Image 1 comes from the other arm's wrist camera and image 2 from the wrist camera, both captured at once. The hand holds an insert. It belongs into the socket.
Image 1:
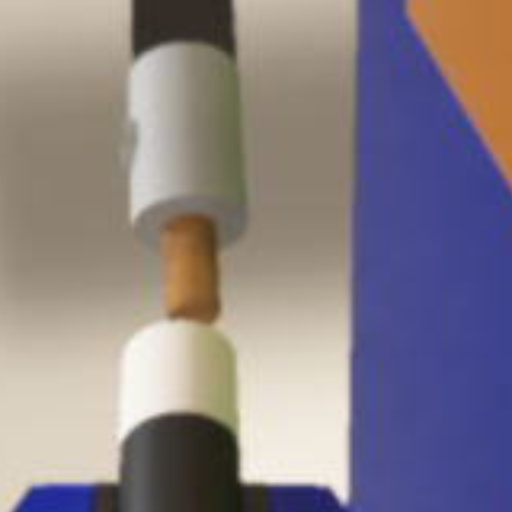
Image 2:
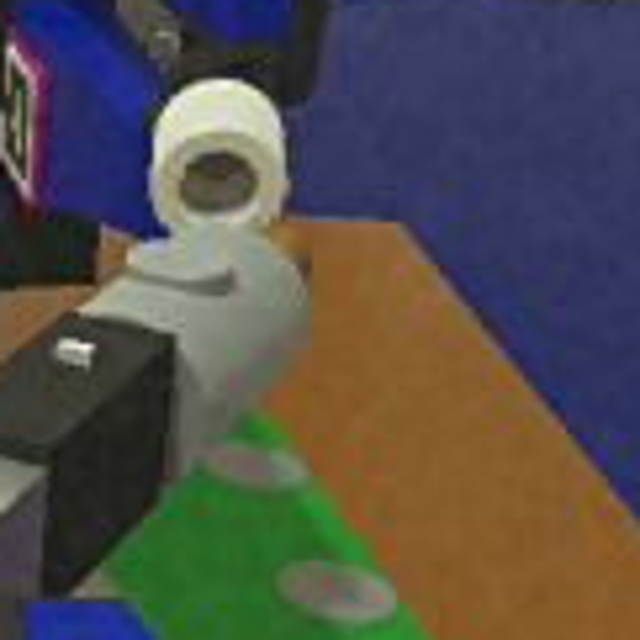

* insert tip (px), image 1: (193, 317)
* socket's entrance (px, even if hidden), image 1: (180, 359)
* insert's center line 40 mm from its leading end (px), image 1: (181, 11)
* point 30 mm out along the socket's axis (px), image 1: (180, 175)
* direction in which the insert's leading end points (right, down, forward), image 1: [0.03, 0.94, -0.35]
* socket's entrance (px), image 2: (218, 190)
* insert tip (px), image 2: (275, 260)
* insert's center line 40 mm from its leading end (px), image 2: (50, 464)
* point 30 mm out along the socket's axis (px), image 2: (220, 346)
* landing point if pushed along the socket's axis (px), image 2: (271, 208)
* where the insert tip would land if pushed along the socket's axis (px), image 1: (194, 390)
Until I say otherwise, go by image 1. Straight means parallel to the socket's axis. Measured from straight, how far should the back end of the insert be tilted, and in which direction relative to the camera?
21°, away from the camera
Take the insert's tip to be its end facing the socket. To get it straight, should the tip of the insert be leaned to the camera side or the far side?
Lean it 21° to the camera side.
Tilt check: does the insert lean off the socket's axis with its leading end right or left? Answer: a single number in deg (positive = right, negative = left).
2
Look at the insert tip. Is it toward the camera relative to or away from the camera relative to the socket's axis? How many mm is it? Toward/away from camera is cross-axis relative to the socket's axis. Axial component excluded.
away, 4.4 mm
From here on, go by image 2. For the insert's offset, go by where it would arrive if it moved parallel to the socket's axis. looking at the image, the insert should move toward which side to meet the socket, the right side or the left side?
the left side
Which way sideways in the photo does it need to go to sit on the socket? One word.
left
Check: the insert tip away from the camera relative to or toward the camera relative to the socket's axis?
away
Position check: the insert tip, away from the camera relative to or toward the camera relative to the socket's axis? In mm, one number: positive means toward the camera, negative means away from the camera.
-2.0
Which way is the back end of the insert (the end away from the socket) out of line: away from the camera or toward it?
Toward it
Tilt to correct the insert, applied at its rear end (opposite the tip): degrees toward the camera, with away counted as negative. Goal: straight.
-5°
